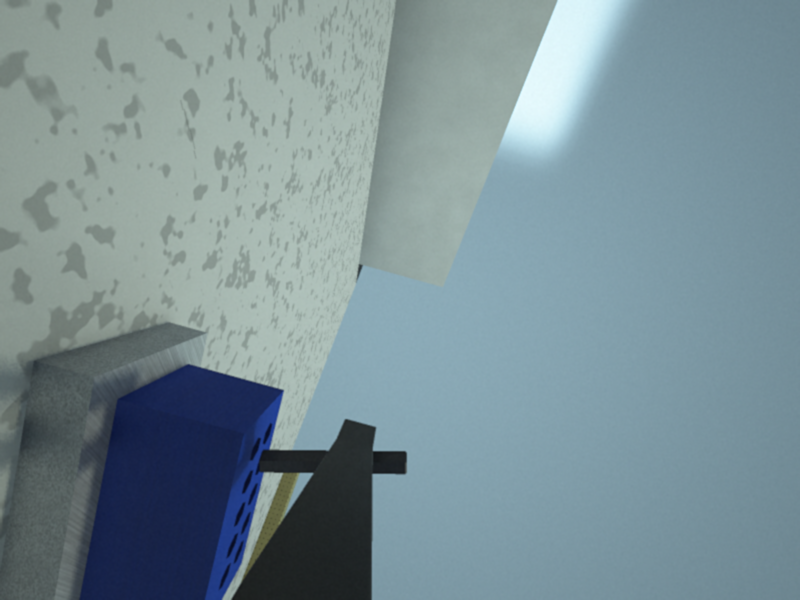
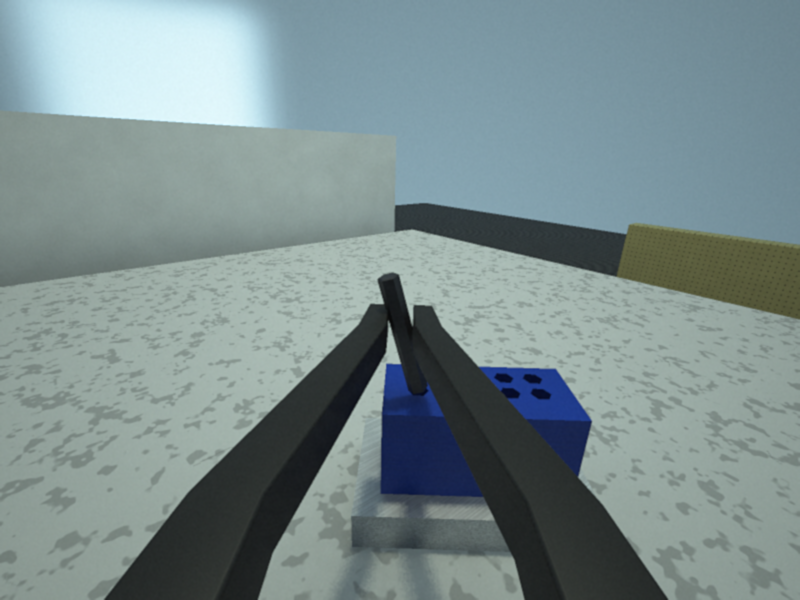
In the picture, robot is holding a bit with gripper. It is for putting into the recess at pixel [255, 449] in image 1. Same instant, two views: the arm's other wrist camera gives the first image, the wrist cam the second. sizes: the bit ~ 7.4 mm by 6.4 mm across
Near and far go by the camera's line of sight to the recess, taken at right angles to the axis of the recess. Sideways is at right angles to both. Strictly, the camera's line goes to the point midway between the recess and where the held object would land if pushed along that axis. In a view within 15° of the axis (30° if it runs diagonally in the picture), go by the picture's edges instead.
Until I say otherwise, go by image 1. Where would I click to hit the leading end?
[262, 461]

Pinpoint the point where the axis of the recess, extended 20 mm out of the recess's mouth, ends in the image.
[316, 465]

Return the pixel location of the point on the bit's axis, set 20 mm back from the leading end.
[327, 461]

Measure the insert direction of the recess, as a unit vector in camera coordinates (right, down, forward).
[-0.96, -0.27, -0.01]

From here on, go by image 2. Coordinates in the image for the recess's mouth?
[418, 390]

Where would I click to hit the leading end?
[418, 388]

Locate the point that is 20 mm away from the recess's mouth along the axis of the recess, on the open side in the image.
[420, 343]

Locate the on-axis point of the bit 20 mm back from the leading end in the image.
[405, 340]

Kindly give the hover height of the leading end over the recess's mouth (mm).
4

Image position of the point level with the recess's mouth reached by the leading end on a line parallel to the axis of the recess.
[417, 399]

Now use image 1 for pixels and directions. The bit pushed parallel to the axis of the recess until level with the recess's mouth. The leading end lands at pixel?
[248, 457]

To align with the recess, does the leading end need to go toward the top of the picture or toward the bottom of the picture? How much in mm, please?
3 mm up

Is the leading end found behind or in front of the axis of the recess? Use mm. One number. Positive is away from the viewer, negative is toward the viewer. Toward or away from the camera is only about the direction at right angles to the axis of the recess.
-5

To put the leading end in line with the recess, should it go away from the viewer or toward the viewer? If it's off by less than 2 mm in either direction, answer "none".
Away

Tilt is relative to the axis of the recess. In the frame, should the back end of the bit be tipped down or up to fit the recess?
down

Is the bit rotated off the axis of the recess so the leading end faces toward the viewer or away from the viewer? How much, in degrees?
8.5° away

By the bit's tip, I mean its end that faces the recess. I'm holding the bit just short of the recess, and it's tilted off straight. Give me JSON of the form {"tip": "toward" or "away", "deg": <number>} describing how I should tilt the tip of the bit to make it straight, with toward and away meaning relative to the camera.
{"tip": "toward", "deg": 8.5}

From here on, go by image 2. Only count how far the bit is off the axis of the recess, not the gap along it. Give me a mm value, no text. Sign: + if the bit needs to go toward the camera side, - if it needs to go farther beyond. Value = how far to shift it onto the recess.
-6

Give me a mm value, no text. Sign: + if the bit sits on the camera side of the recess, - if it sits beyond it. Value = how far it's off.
6
